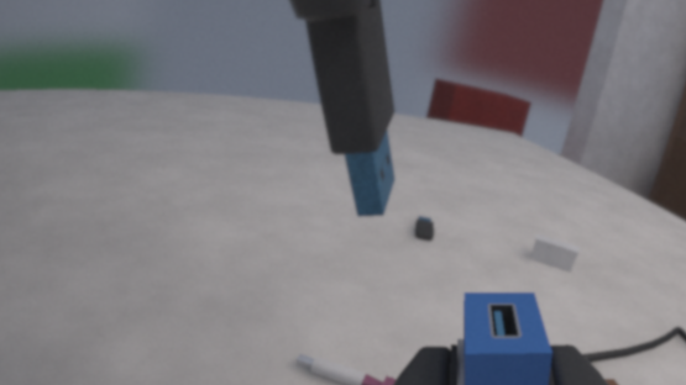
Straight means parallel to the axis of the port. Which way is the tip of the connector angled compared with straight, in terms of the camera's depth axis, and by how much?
Away from the camera, 14.3°

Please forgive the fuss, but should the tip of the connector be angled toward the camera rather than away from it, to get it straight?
Yes

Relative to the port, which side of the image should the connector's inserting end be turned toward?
Left

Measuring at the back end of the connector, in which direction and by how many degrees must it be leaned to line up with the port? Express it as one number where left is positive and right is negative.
-4.2°

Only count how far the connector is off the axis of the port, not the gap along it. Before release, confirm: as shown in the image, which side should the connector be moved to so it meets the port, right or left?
Right

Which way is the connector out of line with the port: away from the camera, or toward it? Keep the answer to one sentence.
It is out of line toward the camera.

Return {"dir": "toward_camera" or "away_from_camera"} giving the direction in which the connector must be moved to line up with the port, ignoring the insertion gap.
{"dir": "away_from_camera"}

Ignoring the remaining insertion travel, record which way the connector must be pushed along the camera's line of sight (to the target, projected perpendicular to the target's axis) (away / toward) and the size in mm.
Away, 4.9 mm
